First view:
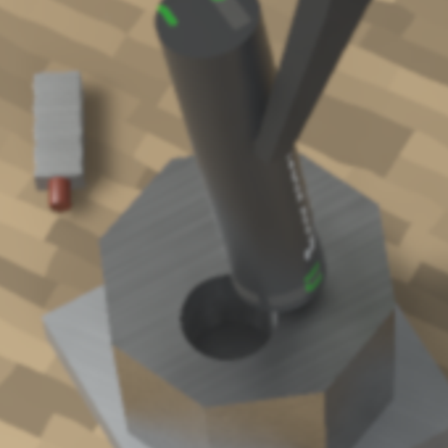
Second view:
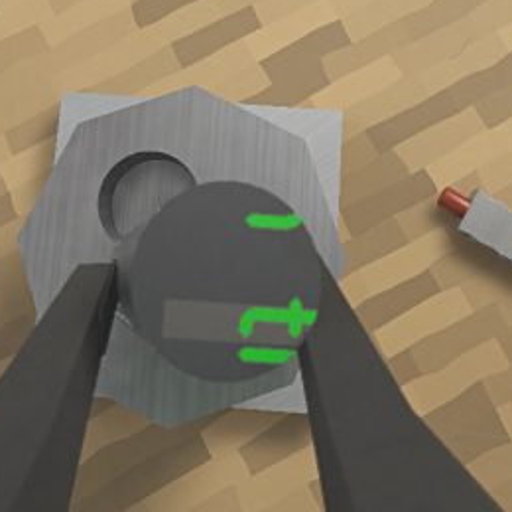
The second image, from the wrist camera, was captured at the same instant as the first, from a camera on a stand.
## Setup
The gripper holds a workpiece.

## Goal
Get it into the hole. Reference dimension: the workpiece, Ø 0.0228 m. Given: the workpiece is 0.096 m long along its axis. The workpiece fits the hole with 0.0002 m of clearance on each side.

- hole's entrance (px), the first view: (228, 317)
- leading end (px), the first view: (279, 272)
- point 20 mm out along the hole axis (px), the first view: (224, 277)
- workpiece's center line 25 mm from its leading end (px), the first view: (262, 211)
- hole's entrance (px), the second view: (148, 202)
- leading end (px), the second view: (155, 278)
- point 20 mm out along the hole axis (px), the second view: (140, 199)
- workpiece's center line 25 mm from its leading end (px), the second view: (167, 278)
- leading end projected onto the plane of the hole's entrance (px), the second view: (156, 278)
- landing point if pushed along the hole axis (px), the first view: (280, 276)
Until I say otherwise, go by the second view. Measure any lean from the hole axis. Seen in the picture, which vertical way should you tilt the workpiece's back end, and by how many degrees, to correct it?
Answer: Down, 3°
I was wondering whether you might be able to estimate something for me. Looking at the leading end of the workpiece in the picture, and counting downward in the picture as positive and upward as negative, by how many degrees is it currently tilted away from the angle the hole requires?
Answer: +3°
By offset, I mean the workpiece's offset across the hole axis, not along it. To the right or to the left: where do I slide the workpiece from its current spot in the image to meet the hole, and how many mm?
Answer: To the left, 2.0 mm
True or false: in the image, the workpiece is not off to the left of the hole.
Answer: True
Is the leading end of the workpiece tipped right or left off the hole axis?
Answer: left
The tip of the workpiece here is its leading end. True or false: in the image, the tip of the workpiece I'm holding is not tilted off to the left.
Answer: False
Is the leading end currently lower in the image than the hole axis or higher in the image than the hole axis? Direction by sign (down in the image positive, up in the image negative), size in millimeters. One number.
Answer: 16.4
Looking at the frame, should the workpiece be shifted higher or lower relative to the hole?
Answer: Higher
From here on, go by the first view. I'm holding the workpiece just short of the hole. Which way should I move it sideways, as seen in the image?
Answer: Left.
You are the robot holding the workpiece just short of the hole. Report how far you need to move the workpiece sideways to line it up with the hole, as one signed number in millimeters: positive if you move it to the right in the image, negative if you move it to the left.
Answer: -13.2 mm
